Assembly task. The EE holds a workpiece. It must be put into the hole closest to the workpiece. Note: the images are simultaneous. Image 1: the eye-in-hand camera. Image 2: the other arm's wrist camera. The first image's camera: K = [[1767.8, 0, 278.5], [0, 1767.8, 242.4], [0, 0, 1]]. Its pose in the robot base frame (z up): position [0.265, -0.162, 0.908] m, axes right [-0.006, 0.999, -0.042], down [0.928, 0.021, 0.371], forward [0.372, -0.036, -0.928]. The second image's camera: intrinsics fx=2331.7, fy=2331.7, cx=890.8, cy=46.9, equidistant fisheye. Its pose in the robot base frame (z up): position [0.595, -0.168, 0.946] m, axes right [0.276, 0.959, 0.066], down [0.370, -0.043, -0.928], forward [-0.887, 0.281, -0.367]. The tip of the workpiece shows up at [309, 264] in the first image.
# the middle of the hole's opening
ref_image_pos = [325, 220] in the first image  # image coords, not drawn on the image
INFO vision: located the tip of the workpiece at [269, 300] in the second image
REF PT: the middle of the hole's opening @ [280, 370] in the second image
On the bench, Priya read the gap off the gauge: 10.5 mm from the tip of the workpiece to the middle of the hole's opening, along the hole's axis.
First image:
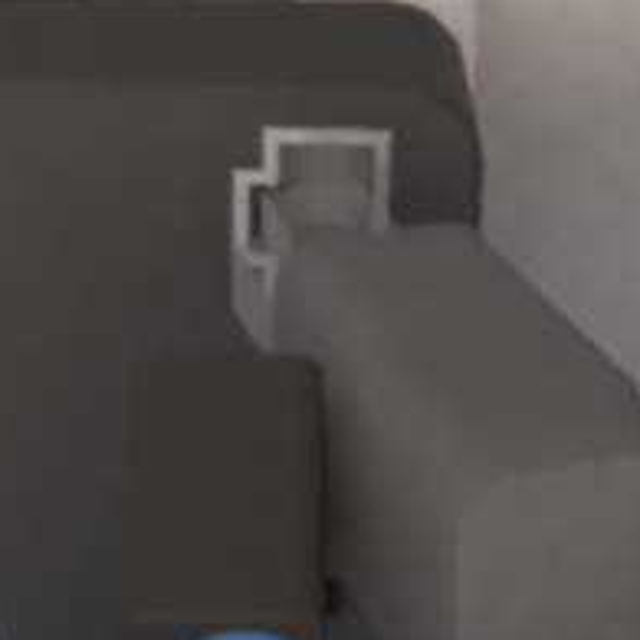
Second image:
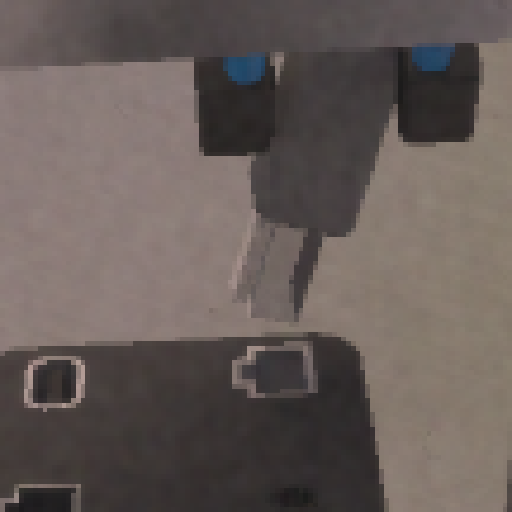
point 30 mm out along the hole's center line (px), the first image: [316, 404]
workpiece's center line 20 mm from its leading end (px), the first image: [408, 389]
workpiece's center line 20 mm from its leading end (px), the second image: [309, 171]
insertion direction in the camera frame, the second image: [-0.07, 0.93, 0.37]
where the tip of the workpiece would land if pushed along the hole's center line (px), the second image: [273, 368]
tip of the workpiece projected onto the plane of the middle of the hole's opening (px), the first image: [313, 210]
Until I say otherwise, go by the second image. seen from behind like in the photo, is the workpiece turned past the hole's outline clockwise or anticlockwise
anticlockwise
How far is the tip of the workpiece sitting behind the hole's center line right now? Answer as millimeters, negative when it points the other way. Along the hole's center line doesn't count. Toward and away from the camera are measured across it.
0.8
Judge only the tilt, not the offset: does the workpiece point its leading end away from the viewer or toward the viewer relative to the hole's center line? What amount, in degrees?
0.5 degrees toward
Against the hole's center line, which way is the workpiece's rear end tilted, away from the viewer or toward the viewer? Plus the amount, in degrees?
0.5 degrees away
